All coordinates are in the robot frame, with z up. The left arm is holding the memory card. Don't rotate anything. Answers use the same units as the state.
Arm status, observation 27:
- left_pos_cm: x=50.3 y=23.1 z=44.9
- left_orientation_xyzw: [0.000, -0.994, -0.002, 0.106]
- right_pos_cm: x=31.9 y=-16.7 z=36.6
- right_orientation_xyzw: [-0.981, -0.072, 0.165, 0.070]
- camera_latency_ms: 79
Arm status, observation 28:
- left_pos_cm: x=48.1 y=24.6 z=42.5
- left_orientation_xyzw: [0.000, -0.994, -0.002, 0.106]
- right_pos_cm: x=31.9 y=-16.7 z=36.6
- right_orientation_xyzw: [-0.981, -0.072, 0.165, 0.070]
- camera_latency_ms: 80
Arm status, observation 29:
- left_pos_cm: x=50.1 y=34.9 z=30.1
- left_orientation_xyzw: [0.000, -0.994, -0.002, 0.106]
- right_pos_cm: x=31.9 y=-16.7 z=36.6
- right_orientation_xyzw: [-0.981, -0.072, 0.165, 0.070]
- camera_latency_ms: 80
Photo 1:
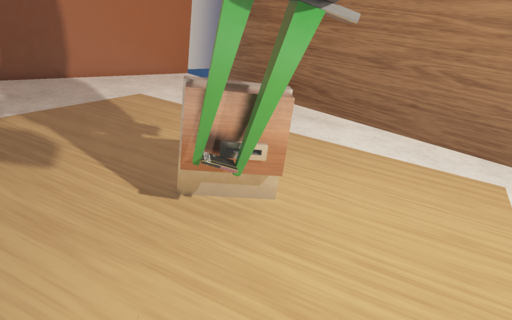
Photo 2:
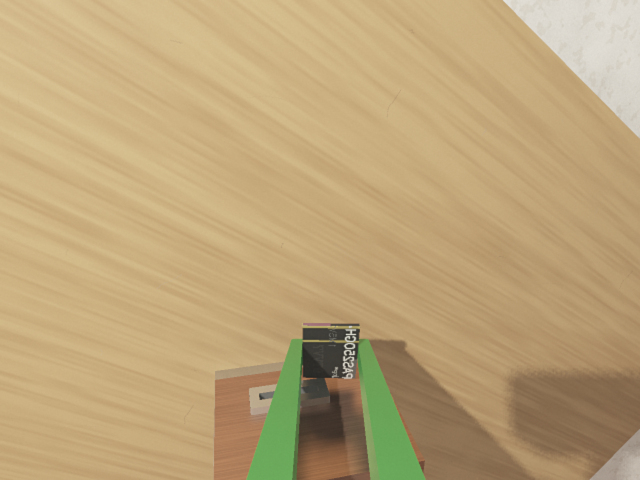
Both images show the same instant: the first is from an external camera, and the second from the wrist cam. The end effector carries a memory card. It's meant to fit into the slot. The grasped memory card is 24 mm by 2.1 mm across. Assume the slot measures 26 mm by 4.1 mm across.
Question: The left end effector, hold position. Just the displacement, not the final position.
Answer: x=0.0 y=0.0 z=0.0
